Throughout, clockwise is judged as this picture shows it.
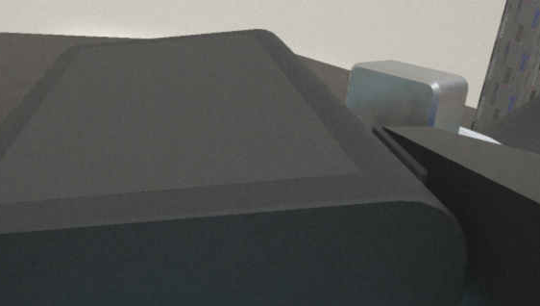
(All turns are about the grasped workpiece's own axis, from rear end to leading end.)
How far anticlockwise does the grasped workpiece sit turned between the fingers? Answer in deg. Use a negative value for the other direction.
+5.3
